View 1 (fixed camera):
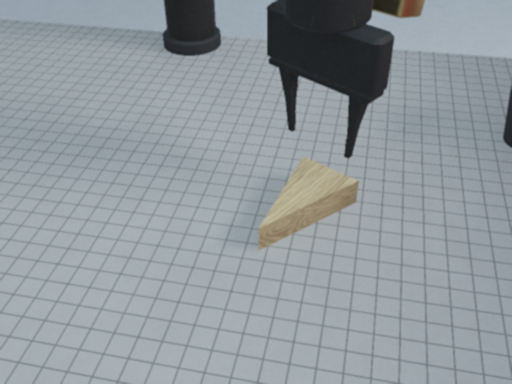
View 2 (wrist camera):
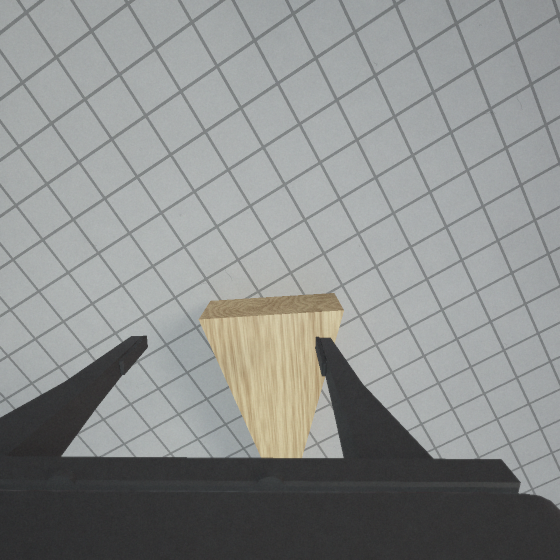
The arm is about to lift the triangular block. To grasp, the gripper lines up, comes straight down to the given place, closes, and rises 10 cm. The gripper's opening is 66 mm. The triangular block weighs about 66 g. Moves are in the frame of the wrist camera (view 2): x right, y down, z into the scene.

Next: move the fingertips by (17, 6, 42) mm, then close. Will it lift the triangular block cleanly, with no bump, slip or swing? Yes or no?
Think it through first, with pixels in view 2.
Open fingertips: (212, 337) and (339, 338)
Their height above the table: 14 mm
Way in: clear.
The fingers overlap it by 14 mm from their tips.
Width at the pads: 58 mm
Once gripped, the pads press on it about 15° from head-on.
Weight: about 66 g
Center of mass: (276, 374), 21 mm horizontally from the middle of where it's gripped
The pads can hold that.
Answer: Yes

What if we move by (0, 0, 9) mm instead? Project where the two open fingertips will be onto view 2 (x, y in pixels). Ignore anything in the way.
(156, 337) and (313, 338)

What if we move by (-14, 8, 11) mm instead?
(124, 355) and (279, 356)

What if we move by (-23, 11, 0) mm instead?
(89, 369) and (257, 370)

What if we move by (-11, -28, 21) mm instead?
(141, 270) and (285, 272)

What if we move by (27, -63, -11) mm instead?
(209, 173) and (391, 175)

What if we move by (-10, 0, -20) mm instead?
(94, 351) and (291, 353)

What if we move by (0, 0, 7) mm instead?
(154, 338) and (313, 339)
